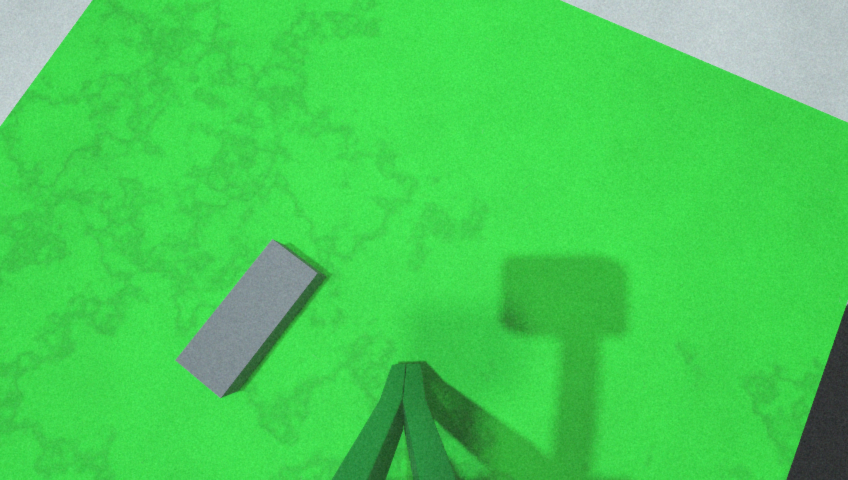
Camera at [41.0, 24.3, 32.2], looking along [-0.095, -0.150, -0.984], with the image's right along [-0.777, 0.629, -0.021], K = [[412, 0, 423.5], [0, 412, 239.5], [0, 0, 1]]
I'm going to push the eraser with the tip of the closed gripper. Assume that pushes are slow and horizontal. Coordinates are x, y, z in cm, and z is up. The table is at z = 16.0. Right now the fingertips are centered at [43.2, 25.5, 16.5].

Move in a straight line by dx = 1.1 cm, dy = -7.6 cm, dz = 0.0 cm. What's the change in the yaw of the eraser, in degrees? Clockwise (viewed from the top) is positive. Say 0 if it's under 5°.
-50

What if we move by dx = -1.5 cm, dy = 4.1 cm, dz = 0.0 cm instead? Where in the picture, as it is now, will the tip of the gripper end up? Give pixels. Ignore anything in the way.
[512, 443]
